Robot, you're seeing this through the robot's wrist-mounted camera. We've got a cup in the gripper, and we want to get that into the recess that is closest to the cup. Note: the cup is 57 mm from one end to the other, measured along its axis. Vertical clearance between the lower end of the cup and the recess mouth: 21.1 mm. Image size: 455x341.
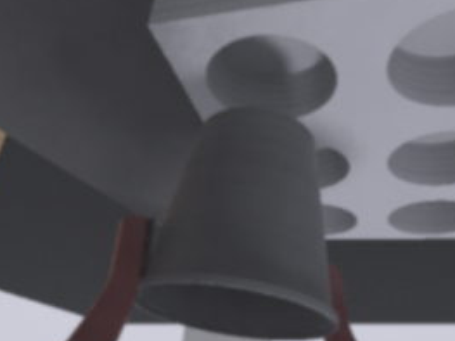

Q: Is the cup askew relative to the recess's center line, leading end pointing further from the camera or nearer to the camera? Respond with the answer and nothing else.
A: Further
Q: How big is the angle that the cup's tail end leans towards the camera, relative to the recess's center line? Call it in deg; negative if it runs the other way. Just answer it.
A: 2
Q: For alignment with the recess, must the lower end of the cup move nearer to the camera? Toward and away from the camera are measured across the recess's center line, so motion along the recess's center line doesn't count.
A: Yes
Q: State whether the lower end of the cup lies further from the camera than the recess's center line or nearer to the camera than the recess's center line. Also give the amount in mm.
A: 6 mm further
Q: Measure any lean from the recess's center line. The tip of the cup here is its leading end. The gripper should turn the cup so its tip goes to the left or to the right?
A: So the tip goes to the left.
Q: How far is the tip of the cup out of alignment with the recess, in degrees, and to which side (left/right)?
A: 3 degrees, right
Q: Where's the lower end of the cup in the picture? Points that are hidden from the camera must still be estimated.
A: (256, 143)
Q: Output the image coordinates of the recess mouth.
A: (270, 82)
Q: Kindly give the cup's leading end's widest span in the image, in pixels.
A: 117
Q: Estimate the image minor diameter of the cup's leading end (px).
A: 65
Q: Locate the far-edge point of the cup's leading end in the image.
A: (254, 172)
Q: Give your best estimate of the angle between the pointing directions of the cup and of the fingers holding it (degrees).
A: 12
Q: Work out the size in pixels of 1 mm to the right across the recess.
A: 2.9
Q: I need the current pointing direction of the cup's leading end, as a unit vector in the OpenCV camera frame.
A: [0.15, -0.85, 0.50]
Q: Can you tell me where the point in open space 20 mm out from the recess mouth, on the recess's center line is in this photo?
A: (266, 131)
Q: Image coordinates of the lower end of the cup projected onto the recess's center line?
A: (266, 134)
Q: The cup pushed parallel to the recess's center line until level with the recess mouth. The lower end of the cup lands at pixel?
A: (261, 92)
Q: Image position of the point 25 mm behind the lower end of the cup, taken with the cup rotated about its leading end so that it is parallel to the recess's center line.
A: (250, 212)
